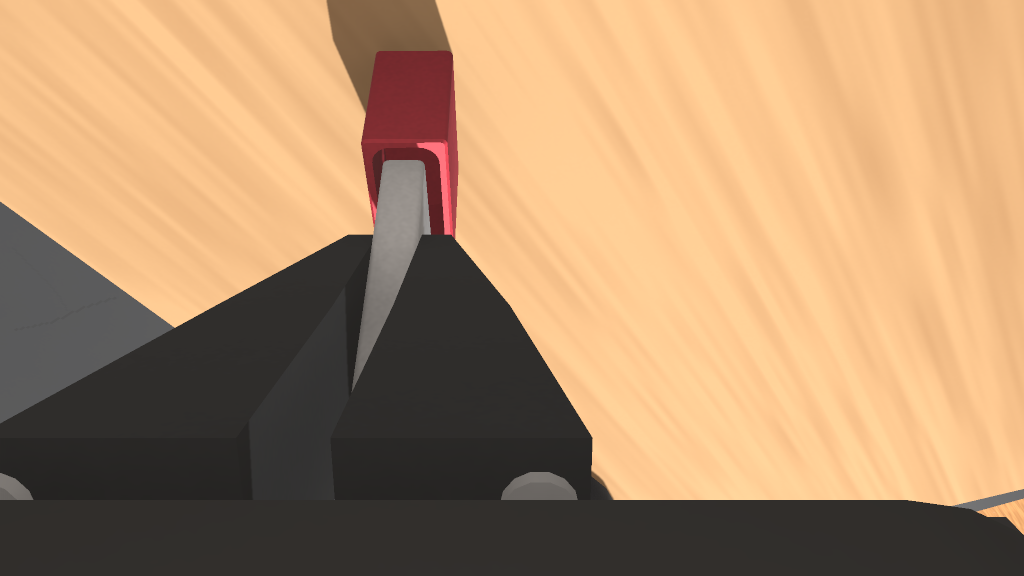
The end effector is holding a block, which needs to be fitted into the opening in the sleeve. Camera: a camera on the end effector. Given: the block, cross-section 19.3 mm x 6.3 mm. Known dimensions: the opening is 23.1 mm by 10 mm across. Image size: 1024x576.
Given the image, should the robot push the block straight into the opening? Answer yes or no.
Yes. It's lined up and straight, so guide it straight in.

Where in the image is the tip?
[408, 207]

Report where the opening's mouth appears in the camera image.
[410, 205]

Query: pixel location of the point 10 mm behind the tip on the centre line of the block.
[403, 253]

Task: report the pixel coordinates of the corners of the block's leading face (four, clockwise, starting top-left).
[382, 159], [424, 159], [432, 250], [394, 250]

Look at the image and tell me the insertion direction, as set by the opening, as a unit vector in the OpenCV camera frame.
[0.00, -0.74, 0.67]

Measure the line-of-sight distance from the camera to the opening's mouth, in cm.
13.8 cm

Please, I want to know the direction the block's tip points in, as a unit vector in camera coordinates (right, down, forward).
[0.00, -0.74, 0.67]

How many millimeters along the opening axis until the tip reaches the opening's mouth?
0 mm

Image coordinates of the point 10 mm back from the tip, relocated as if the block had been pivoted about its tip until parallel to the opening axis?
[403, 253]

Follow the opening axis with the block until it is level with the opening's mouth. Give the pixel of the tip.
[408, 206]

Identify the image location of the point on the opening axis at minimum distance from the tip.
[410, 206]
